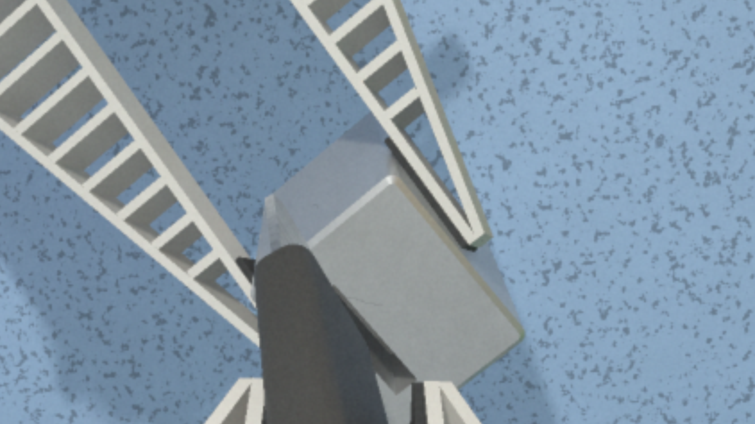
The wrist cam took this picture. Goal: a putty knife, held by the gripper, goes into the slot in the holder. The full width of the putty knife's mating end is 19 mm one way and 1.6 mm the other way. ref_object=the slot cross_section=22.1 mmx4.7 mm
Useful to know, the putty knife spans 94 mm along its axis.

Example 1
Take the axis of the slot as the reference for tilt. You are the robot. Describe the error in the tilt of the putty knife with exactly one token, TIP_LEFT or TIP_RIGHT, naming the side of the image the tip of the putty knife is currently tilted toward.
TIP_LEFT
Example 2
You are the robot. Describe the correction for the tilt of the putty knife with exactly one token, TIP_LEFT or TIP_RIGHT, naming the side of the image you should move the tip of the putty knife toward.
TIP_RIGHT
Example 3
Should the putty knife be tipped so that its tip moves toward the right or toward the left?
Its tip should move toward the right.
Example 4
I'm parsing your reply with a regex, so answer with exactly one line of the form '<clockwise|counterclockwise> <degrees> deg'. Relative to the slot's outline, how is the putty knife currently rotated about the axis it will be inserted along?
clockwise 11 deg
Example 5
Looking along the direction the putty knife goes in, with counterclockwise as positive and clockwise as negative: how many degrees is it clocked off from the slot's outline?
-11°
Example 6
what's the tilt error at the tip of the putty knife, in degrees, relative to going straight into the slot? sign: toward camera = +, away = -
+4°
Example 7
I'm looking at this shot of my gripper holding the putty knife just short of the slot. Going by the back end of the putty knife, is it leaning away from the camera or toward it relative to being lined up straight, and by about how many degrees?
Away from the camera, 4°
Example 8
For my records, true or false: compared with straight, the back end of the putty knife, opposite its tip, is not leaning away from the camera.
False
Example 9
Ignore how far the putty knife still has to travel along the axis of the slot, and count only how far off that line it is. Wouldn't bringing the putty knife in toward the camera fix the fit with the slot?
No
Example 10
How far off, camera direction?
20.4 mm too close to the camera.
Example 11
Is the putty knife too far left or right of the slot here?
left
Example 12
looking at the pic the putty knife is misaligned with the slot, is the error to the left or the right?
to the left
